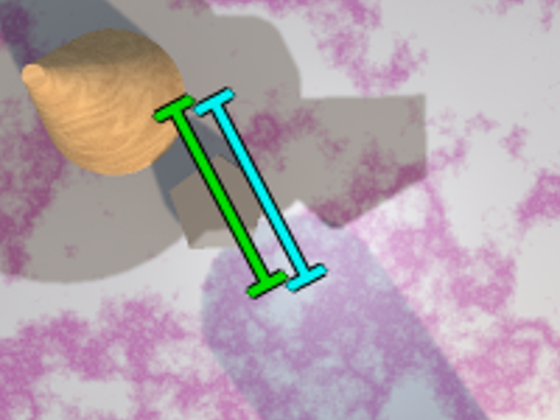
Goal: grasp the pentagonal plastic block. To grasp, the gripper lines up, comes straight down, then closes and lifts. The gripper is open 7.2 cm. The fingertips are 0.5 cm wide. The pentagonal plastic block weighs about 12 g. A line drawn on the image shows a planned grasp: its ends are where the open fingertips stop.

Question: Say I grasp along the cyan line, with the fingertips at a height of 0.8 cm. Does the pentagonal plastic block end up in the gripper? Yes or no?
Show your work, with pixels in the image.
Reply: Open fingertips: (213, 102) and (306, 277)
Way in: clear.
The fingers overlap it by 0.9 cm from their tips.
They only catch its edge, so the first finger pushes it aside.
Answer: No
